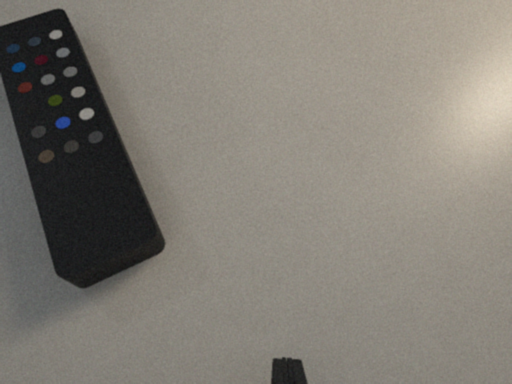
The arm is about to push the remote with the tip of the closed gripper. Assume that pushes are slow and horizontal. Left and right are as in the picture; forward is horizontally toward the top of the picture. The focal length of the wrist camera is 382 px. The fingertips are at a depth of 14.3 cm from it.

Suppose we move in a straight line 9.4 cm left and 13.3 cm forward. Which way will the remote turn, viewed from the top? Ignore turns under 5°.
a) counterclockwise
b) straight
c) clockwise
b
